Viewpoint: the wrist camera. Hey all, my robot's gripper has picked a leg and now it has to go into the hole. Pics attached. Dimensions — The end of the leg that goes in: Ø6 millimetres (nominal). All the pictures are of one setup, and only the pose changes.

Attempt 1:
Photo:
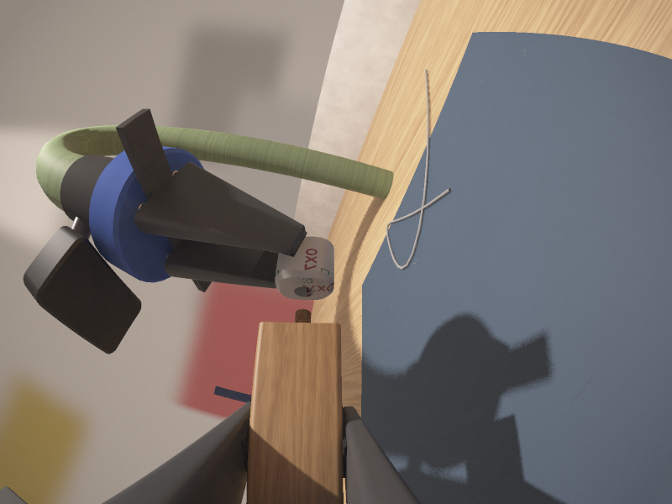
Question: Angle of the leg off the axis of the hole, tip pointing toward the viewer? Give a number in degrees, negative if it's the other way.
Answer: -8

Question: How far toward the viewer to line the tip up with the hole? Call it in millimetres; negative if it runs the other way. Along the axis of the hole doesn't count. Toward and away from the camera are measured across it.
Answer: +6

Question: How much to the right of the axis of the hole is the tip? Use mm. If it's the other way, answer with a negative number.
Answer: 0

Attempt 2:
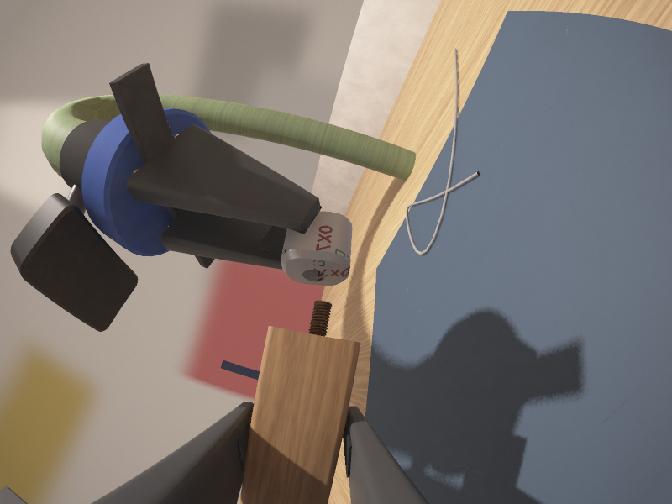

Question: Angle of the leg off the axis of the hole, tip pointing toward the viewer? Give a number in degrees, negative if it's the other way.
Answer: +10

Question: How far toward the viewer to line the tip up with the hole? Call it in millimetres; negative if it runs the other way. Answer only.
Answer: +7

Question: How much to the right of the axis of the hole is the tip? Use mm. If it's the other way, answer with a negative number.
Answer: +4

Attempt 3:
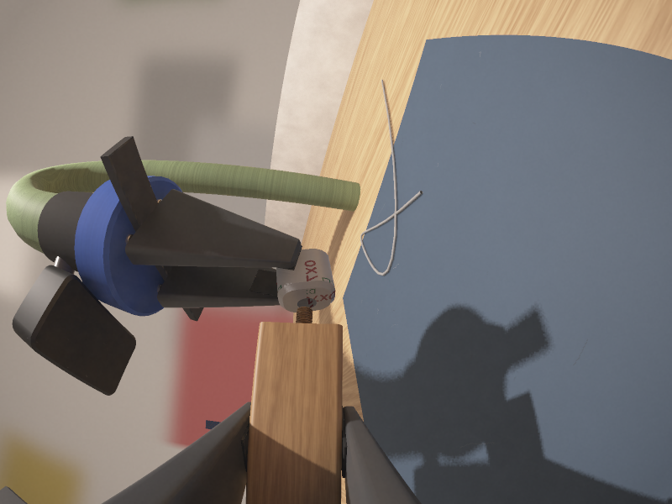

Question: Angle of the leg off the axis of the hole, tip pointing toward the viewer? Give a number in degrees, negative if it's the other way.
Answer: 0

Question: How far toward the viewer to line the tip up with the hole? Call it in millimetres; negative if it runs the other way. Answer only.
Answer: -1

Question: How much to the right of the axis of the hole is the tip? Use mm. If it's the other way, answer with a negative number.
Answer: -1

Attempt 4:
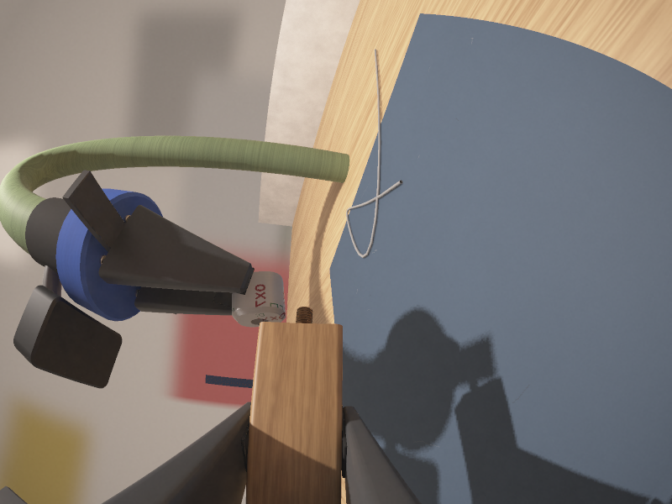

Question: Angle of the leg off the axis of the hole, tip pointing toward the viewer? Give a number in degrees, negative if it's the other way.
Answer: -9

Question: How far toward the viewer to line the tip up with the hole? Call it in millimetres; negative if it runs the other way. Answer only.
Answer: -14

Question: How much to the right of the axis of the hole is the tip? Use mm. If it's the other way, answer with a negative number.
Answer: +18

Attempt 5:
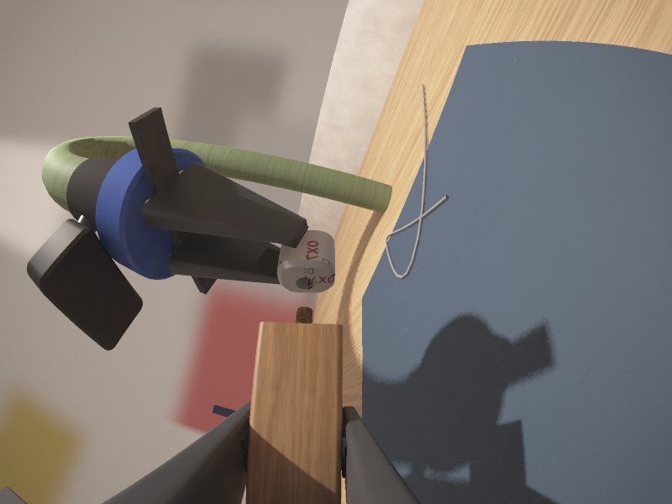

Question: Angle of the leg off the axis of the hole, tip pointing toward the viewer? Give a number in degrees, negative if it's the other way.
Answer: 0

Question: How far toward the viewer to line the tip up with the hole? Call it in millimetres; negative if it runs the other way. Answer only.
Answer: +4

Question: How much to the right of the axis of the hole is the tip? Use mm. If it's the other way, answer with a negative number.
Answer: 0

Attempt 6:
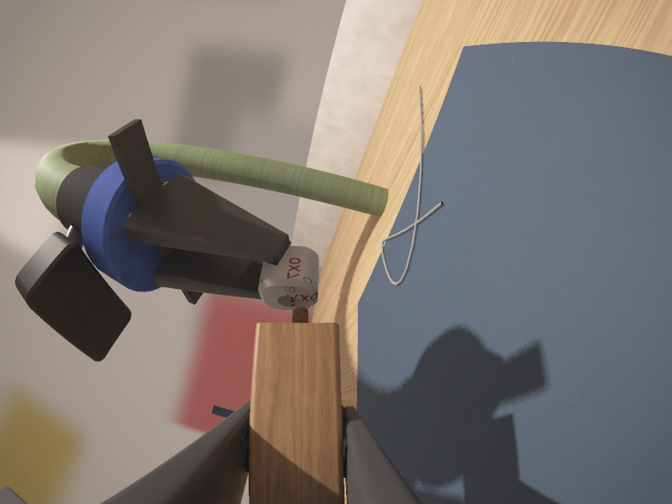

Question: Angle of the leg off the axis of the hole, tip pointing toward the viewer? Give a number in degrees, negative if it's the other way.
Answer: -1

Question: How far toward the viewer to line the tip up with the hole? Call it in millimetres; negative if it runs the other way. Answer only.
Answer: +3

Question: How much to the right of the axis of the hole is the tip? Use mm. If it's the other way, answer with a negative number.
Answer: +5

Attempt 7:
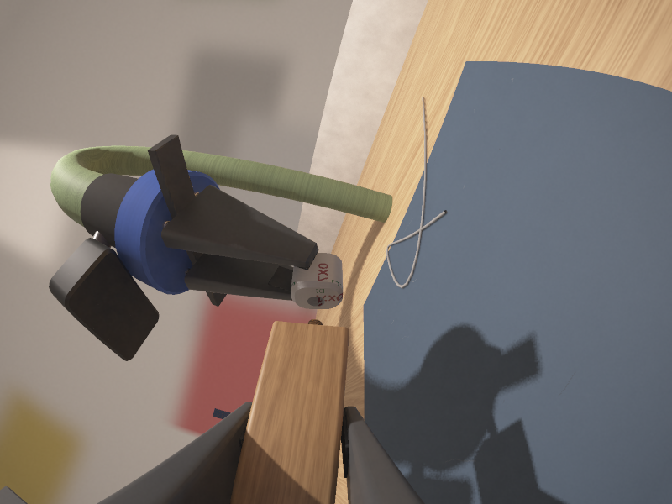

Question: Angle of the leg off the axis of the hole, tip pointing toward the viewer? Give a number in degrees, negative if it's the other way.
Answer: -14

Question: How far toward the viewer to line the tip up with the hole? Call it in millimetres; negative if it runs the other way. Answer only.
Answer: 0

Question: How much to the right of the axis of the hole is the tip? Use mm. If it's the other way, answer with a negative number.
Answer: 0

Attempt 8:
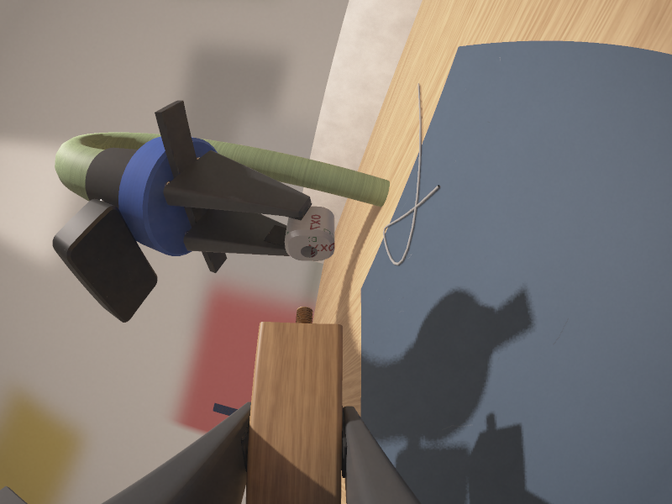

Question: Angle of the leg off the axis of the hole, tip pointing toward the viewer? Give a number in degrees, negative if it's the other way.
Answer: 0

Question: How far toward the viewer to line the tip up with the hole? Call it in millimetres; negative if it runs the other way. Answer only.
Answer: 0

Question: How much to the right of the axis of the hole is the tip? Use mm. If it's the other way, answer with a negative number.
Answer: 0
